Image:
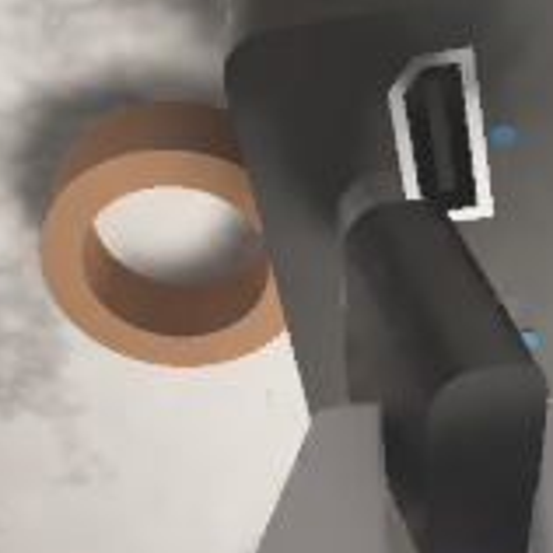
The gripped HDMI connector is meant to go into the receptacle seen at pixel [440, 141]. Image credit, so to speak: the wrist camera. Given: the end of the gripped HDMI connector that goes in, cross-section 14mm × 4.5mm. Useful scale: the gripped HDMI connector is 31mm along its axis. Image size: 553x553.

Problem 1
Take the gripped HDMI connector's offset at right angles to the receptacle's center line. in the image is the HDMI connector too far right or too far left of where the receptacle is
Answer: too far left
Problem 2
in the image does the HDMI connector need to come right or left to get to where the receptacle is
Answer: right
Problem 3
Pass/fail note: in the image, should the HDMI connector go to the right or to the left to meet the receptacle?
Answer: To the right
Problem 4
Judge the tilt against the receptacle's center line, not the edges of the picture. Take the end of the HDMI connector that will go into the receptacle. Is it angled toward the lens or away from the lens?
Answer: Away from the lens
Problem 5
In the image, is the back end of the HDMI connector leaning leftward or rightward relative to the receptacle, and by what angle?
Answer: Rightward, 16°
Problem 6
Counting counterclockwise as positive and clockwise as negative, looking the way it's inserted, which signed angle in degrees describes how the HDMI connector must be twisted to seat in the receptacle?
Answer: 9°
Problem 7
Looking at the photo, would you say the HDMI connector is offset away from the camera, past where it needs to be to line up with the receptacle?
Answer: Yes
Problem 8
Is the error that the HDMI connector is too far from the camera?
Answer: Yes
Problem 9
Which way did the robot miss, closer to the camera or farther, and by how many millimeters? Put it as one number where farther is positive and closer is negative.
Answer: +6 mm
